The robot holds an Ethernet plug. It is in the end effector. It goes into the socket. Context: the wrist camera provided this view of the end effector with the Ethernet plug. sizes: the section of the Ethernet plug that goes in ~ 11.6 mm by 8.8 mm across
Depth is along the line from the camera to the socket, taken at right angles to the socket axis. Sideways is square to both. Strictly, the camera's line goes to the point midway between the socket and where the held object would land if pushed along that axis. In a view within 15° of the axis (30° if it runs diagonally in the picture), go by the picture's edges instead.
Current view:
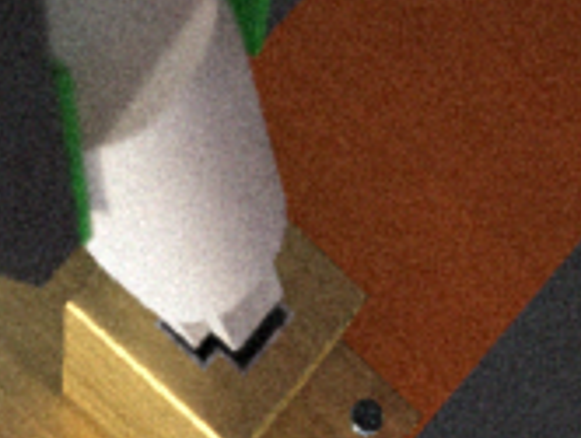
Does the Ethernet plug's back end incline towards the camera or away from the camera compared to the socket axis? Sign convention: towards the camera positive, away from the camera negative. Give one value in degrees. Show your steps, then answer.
Tip at (215, 284)
30 mm back along its center line: (136, 123)
If it were straight, that would be at (279, 112)
The difference has a component of 58.7 px towards the camera
At about 15.04 px/mm, that's 58.7 / 15.04 = 3.9 mm
Its back end leans asin(3.9 / 30) = 7° that way, so its tip points away from the camera
Final answer: 7
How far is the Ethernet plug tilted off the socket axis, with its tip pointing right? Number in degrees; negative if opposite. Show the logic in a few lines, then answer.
Tip at (215, 284)
30 mm back along its center line: (136, 123)
If it were straight, that would be at (279, 112)
The difference has a component of 132.0 px left
At about 14.94 px/mm, that's 132.0 / 14.94 = 8.8 mm
Its back end leans asin(8.8 / 30) = 17° that way, so its tip points right
Final answer: 17
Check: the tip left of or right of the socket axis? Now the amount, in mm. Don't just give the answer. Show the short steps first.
Tip at (215, 284), socket at (220, 299)
Gap along the axis ≈ 3.8 mm
Pushed straight in, it lands at (209, 299)
Its miss has a component of 9.6 px left
Scale that way ≈ 10.29 px/mm
Offset = 9.6 / 10.29 = 0.9 mm
Final answer: Left, 0.9 mm
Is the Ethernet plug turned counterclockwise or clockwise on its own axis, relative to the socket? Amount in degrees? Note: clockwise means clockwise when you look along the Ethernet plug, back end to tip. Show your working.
Across its tip, its midline runs from (184, 322) to (246, 245)
Matched to the socket, that would run from (185, 323) to (245, 244)
So it's rolled about 2° clockwise
Final answer: Clockwise, 2 degrees
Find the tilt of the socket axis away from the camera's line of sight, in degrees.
22 degrees
